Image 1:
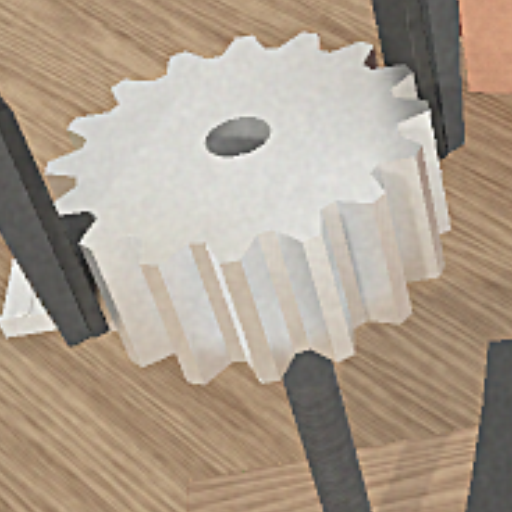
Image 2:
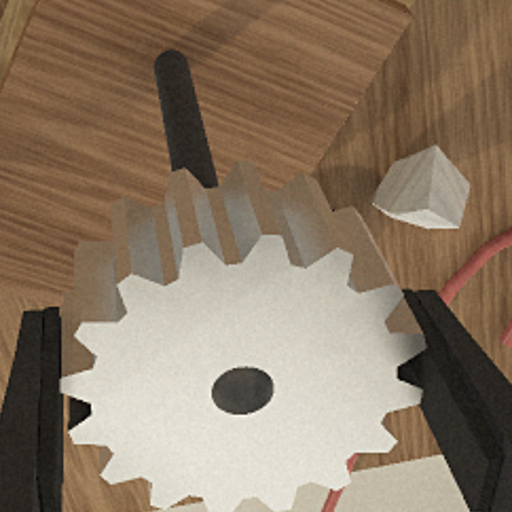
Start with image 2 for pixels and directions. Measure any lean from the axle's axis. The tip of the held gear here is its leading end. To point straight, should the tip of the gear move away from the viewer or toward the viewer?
toward
